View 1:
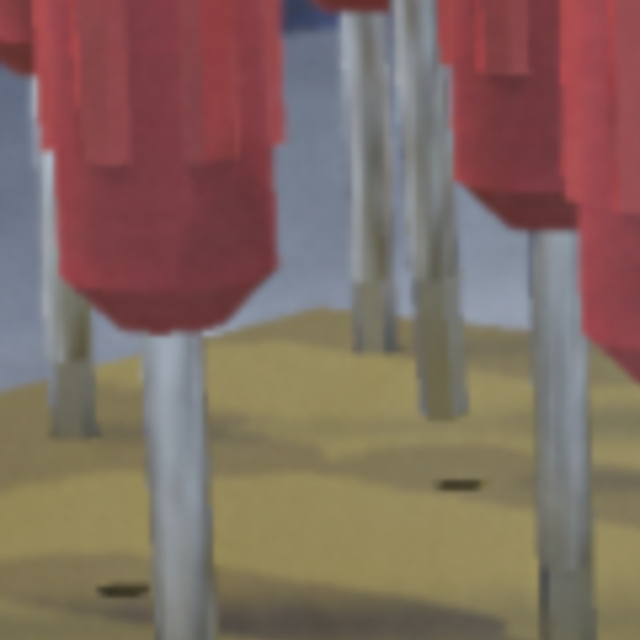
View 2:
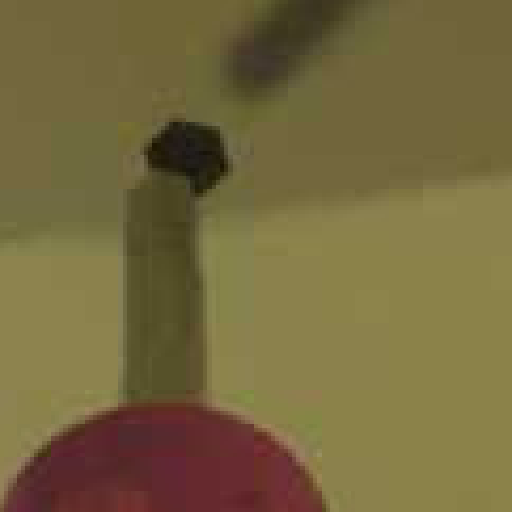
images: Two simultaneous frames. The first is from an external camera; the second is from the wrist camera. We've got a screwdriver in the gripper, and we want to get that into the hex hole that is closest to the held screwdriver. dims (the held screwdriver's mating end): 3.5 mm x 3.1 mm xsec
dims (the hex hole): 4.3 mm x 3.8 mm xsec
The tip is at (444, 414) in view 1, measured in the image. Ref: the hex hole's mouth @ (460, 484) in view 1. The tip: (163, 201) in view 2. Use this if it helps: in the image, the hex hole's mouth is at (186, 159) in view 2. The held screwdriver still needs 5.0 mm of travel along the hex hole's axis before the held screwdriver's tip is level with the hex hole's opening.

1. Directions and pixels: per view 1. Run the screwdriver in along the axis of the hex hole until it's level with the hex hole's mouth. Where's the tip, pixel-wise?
(447, 483)
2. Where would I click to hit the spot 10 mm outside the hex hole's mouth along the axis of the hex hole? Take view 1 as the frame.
(456, 344)
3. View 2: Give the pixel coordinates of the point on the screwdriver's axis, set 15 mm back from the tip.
(163, 335)
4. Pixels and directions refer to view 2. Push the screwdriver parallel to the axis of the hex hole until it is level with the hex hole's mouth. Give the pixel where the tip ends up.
(165, 168)
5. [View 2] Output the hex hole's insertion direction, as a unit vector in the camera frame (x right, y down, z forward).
[0.02, -0.25, 0.97]
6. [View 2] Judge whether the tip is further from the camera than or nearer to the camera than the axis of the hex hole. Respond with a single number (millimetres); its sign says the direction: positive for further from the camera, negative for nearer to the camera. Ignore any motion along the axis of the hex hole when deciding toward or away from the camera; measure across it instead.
0.5
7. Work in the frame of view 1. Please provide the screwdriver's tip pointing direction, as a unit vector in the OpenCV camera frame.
[0.06, 0.95, 0.31]
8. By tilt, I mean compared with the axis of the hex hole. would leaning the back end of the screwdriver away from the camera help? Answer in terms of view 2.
no
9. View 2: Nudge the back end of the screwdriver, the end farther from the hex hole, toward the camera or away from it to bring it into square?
Toward the camera
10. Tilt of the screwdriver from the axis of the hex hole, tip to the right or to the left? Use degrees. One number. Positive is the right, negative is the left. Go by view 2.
-1.1
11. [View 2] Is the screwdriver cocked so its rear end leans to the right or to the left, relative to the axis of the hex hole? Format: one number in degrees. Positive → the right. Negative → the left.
1.1
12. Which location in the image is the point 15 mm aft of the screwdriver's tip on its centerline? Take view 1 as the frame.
(429, 204)
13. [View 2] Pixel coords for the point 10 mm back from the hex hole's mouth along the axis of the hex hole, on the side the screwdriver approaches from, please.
(184, 228)
